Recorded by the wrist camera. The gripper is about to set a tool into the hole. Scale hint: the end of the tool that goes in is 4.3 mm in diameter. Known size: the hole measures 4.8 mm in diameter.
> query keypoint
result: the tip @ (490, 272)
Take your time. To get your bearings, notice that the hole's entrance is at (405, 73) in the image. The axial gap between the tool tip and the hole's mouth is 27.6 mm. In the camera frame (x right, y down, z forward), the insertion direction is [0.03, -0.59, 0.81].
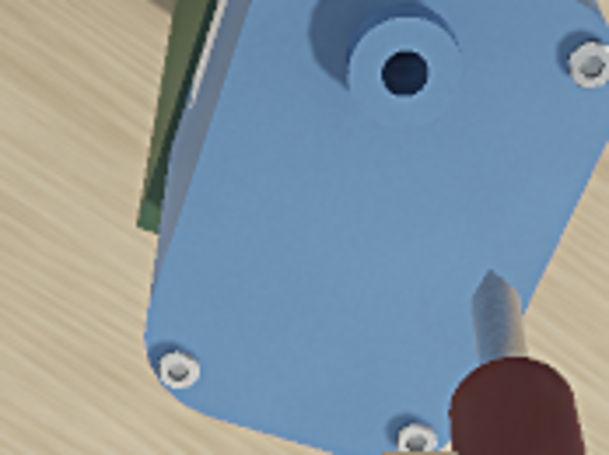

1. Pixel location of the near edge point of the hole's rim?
(400, 51)

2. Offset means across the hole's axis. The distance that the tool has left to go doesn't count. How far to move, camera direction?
10 mm toward the camera.

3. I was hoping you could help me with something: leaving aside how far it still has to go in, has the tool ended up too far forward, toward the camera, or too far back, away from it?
back

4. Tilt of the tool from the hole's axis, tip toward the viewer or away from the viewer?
Away

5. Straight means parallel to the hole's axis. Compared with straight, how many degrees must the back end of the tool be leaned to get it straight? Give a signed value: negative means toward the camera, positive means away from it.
+2°

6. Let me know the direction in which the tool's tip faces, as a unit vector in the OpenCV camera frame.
[0.06, -0.57, 0.82]

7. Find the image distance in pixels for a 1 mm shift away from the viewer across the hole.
9.6

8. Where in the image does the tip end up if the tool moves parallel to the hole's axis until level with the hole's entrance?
(464, 154)

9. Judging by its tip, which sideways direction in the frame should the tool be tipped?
Left

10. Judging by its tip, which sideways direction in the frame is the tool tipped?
Right

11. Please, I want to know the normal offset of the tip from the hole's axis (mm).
11
